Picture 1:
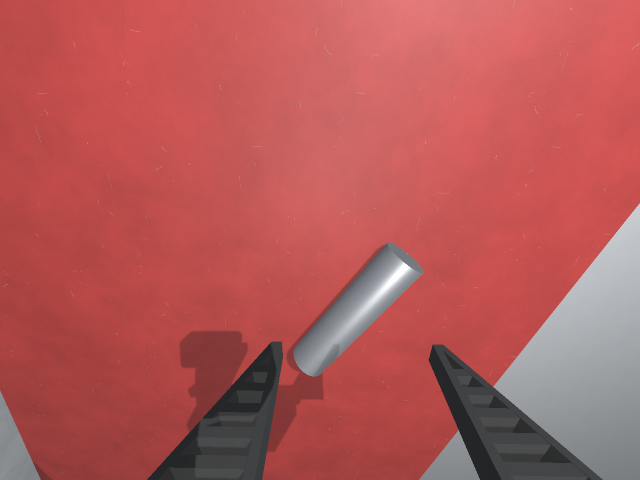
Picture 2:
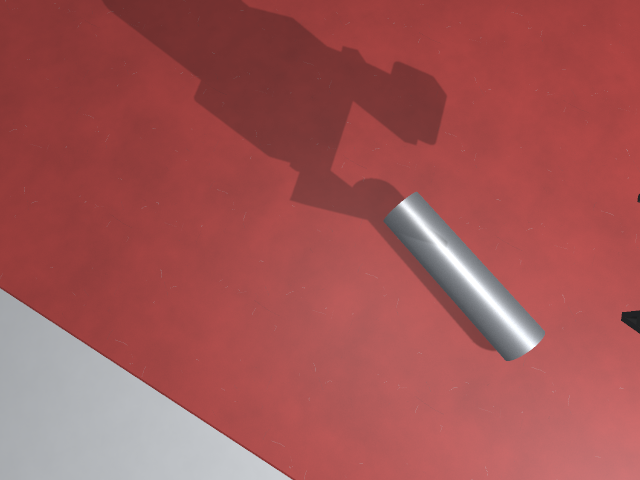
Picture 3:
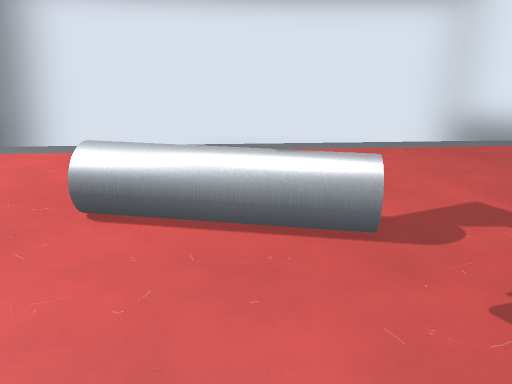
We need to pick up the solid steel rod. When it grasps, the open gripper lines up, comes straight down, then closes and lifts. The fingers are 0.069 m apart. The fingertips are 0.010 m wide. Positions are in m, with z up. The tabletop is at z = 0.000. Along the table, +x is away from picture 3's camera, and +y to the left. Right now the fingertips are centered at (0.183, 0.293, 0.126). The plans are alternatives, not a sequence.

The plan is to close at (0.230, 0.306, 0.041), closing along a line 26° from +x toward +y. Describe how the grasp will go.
The fingers miss it, and close on air.

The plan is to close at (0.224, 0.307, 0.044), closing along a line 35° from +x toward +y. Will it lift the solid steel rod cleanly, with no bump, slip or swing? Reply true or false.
false
